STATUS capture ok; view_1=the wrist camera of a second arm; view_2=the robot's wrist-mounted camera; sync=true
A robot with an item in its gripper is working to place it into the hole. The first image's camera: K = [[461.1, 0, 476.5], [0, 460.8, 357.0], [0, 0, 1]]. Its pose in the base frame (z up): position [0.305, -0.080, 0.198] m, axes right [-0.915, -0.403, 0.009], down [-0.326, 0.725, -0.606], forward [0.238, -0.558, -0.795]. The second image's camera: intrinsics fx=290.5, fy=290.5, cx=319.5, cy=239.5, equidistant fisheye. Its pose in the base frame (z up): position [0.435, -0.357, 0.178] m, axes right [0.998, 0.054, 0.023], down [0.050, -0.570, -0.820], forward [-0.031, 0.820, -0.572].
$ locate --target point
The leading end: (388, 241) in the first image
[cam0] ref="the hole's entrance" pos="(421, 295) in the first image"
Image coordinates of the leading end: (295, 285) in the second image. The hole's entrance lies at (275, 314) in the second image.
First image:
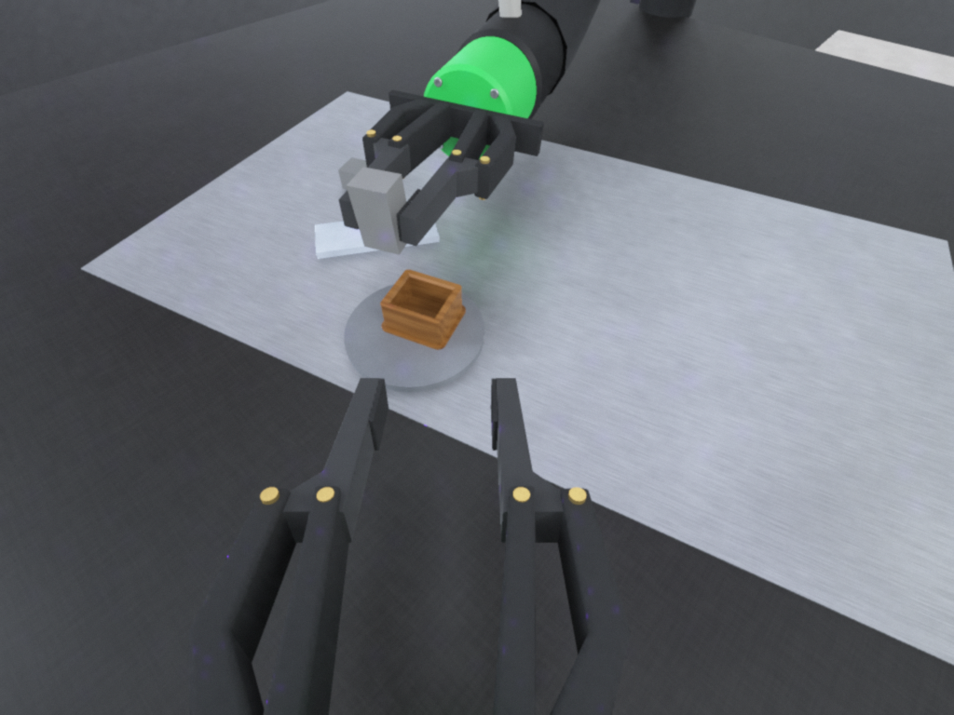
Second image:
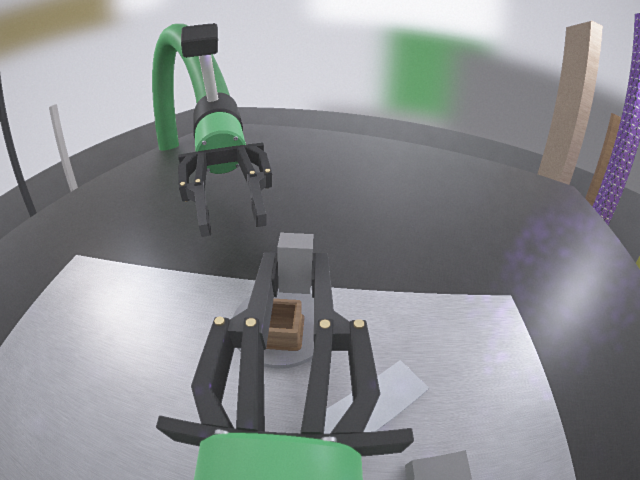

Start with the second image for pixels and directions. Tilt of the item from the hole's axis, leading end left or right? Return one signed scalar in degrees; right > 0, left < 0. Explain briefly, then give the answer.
Leading end at (295, 285)
30 mm back along its center line: (295, 244)
If it were straight, that would be at (293, 245)
The difference has a component of 2.3 px right
At about 1.8 px/mm, that's 2.3 / 1.8 = 1.3 mm
Its top leans asin(1.3 / 30) = 2° that way, so its leading end points left
=> -2
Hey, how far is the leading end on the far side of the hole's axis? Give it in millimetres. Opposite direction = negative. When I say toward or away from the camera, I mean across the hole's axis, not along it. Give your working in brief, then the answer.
The second image: leading end at (295, 285), hole at (275, 314)
The first image: leading end at (388, 241), hole at (421, 295)
Let g be the gap along the axis, d the offset away from the second image's camera, and s the offset to the right in the second image
s ≈ 14.9 mm
In the second image it looks 16.3 mm out along the axis: 0.65 g + 0.76 d - 0.04 s = 16.3
In the first image it looks 27.5 mm out along the axis: 0.71 g - 0.66 d + 0.25 s = 27.5
Solving: g = 30.2 mm, d = -3.6 mm
=> -3.6
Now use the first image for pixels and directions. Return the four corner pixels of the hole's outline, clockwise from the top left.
(409, 274), (453, 288), (434, 316), (389, 301)
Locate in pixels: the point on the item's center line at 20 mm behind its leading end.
(380, 205)
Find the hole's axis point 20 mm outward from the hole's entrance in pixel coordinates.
(418, 266)
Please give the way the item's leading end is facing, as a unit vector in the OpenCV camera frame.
[0.04, 0.59, 0.81]
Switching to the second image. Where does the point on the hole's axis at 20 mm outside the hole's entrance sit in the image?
(272, 294)
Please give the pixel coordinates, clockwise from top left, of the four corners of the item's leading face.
(281, 276), (310, 278), (310, 294), (278, 292)
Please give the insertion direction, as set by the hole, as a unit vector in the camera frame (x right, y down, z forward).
[-0.02, 0.82, 0.57]
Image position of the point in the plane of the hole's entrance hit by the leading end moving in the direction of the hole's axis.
(296, 316)
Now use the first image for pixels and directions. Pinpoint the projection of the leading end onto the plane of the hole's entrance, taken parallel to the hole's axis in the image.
(396, 286)
